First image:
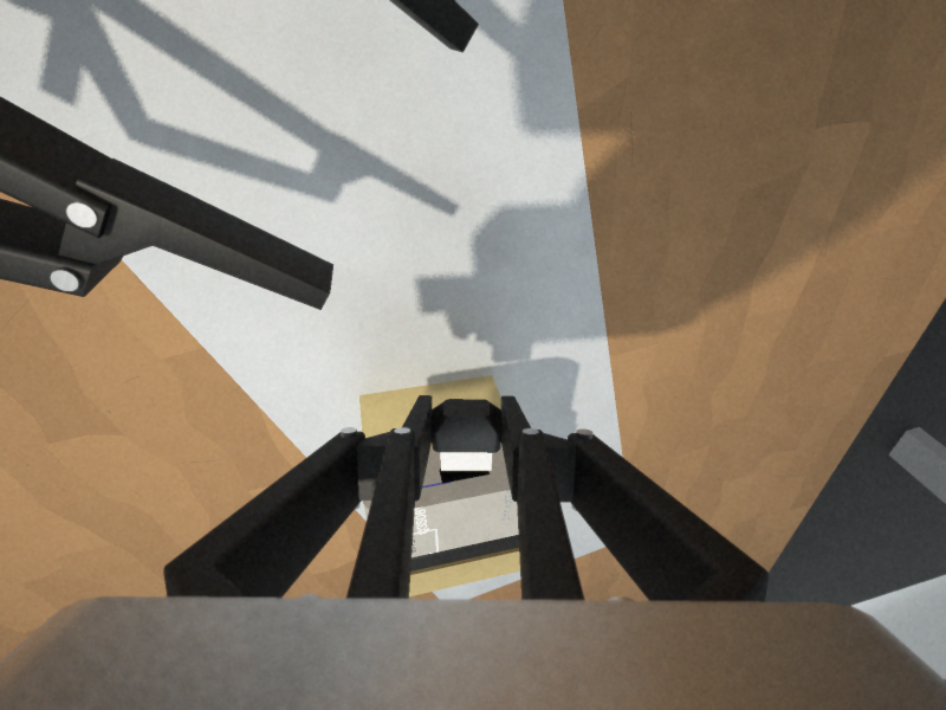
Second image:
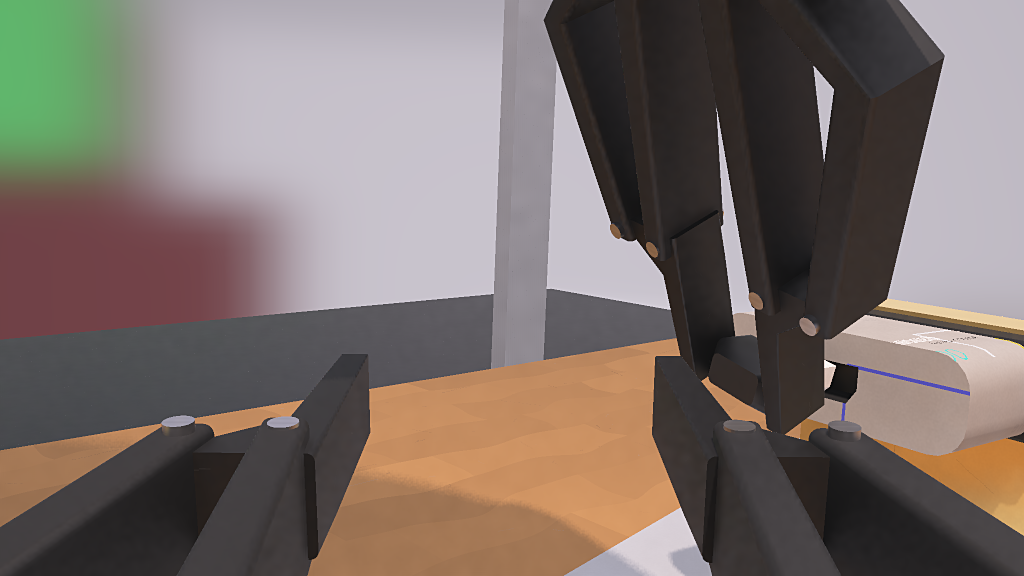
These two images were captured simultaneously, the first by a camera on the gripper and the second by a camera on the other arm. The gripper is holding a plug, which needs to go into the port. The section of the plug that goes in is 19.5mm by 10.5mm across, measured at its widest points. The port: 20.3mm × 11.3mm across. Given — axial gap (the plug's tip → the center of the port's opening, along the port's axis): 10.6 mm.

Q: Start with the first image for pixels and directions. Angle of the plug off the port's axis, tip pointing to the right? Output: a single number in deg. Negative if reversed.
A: 0
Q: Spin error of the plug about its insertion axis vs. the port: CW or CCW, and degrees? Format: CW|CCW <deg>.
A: CW 13
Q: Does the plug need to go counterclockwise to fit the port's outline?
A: Yes
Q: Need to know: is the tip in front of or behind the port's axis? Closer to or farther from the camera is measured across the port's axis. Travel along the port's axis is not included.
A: in front
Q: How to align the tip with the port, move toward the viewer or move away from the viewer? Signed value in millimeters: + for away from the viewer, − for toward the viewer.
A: 4.1
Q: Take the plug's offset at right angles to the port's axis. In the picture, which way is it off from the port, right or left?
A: right
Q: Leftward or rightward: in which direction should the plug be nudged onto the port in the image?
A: Leftward
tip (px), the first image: (466, 459)
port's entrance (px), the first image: (463, 468)
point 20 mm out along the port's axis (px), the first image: (463, 436)
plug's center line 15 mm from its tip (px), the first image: (466, 434)
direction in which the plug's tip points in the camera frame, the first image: [0.00, 0.77, 0.64]
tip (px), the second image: (803, 368)
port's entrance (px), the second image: (826, 379)
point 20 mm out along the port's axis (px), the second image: (781, 386)
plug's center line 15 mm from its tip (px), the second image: (768, 373)
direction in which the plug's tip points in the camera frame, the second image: [0.82, -0.04, 0.57]
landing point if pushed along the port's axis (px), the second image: (827, 364)
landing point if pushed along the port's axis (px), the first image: (466, 476)
